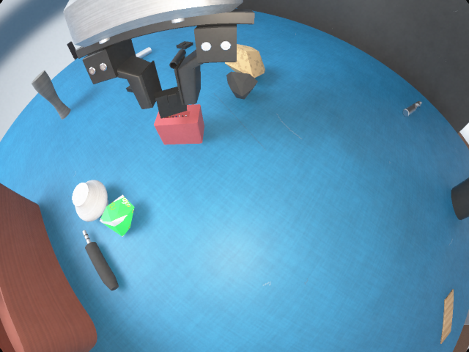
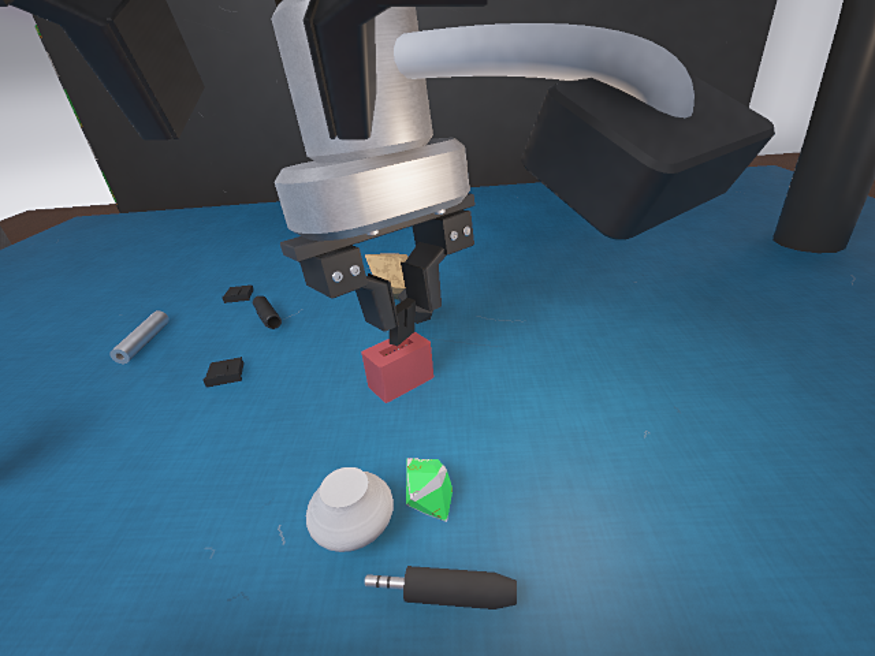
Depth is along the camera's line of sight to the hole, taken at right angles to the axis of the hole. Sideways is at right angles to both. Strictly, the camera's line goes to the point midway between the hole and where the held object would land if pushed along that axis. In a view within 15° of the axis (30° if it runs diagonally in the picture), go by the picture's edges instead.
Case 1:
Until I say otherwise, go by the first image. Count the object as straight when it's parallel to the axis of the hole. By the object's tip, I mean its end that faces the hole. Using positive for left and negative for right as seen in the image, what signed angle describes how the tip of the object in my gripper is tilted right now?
8°
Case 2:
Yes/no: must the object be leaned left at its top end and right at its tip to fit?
yes
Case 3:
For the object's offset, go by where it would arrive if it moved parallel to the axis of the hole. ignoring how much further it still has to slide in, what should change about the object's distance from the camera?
make it farther
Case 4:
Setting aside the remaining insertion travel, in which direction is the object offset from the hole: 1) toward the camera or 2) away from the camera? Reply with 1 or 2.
1
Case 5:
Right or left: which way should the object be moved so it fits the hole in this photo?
right
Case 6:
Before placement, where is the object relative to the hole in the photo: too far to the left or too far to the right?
It's too far to the left.
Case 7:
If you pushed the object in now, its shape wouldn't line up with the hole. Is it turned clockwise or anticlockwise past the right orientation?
It's turned anticlockwise past it.
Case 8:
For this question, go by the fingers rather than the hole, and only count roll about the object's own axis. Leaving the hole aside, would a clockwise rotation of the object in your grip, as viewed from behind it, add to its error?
No
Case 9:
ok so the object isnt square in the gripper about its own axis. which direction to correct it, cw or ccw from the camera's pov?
cw
